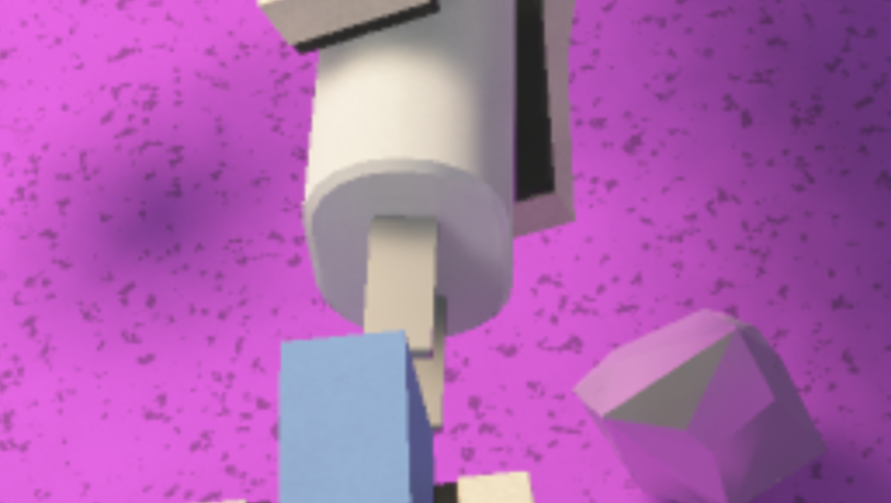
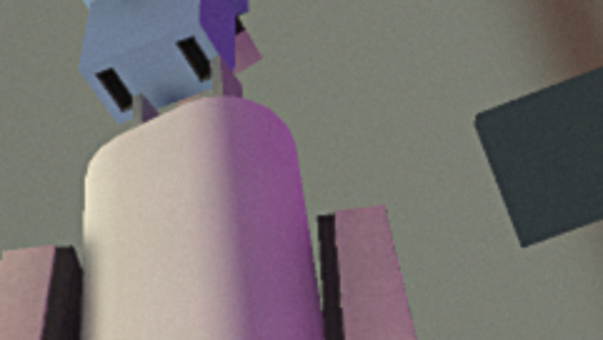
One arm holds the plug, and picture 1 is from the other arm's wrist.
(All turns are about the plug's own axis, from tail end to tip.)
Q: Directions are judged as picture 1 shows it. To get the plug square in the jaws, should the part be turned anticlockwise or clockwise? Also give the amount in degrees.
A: 21° anticlockwise
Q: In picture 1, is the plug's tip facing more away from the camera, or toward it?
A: toward
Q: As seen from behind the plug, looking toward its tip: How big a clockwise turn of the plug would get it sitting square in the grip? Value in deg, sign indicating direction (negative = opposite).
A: 21
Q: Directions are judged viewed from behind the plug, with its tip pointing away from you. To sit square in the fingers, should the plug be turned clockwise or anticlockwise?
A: clockwise
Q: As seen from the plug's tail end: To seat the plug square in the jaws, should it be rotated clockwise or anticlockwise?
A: clockwise
